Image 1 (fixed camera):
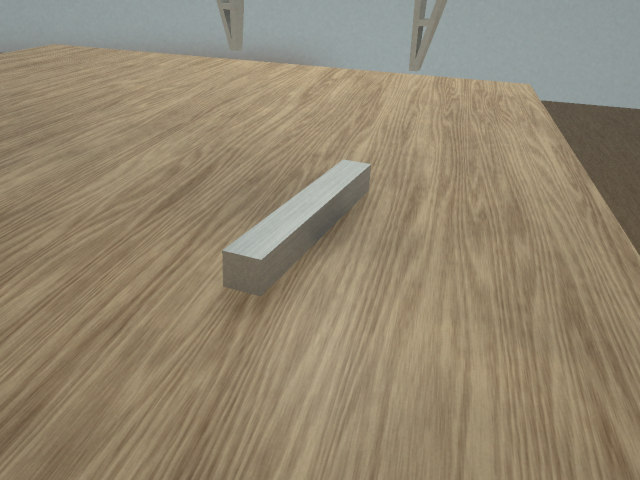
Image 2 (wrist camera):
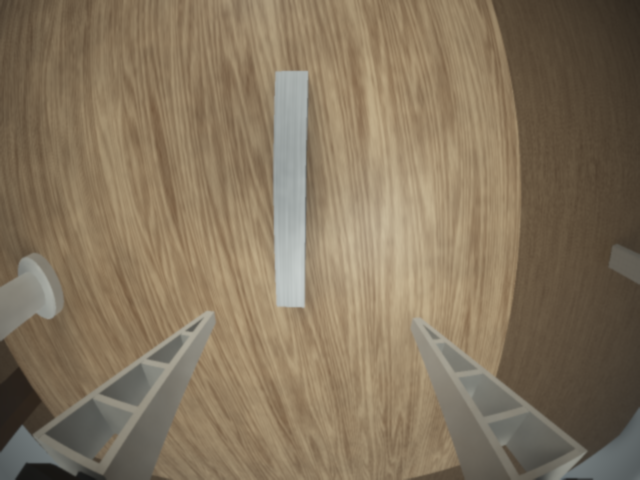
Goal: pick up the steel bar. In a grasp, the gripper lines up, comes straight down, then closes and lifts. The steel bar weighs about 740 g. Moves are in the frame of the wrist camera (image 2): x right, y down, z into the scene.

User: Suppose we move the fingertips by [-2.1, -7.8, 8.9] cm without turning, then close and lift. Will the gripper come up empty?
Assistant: No
